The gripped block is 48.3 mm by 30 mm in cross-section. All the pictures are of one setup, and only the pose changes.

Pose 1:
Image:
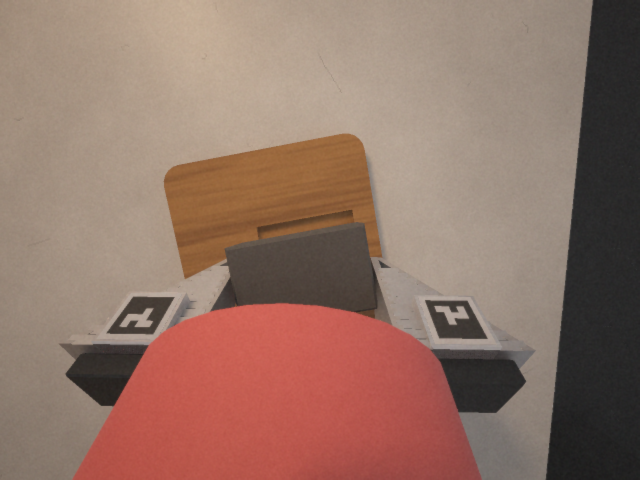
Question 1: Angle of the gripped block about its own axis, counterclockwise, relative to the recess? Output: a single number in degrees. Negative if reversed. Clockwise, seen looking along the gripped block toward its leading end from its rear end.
0
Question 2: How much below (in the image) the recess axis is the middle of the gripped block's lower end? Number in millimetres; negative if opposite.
2.5
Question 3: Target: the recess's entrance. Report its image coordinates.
[309, 250]
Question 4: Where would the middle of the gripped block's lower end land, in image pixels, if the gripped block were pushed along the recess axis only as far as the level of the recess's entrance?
[310, 254]

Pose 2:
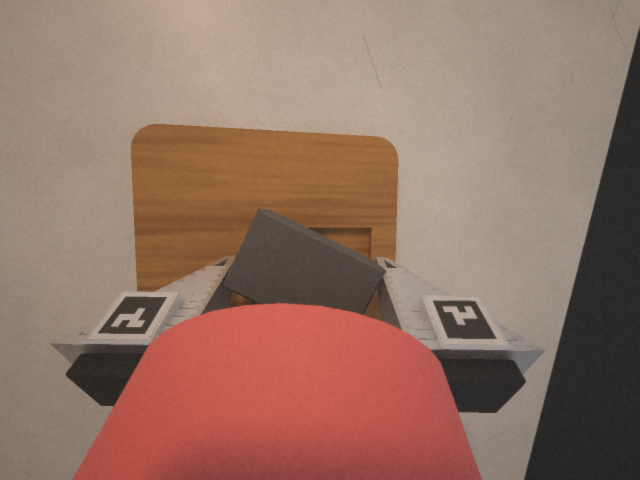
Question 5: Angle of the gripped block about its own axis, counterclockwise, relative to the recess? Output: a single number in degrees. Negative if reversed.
-26
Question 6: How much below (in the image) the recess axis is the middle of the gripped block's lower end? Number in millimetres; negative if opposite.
-1.8
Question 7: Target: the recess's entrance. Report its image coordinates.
[313, 267]
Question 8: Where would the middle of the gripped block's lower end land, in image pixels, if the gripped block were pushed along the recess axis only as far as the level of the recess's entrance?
[305, 263]

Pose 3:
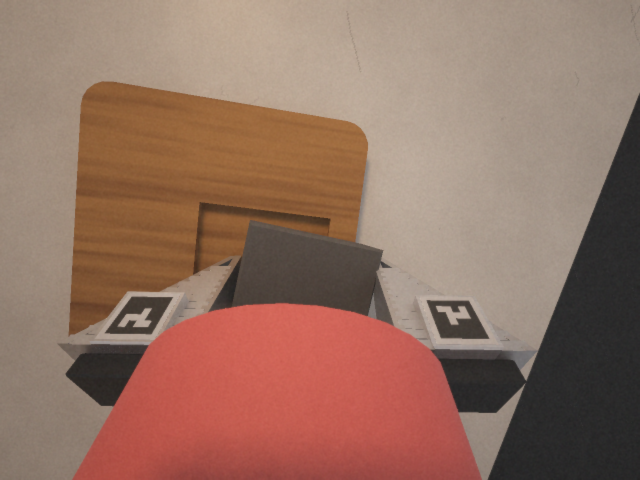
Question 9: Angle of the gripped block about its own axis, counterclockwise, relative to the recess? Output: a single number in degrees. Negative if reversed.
-6
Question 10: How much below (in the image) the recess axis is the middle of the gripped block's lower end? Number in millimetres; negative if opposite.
5.6
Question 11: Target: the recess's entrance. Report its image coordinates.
[262, 253]
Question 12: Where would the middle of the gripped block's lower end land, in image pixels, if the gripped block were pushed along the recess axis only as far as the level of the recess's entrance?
[300, 265]
